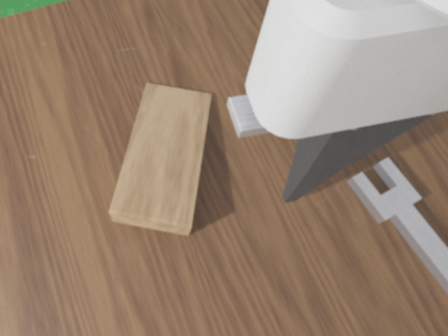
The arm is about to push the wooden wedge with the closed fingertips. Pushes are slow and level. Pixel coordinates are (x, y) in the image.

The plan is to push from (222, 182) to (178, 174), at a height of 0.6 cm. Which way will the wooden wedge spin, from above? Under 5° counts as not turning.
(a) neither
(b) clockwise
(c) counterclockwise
a
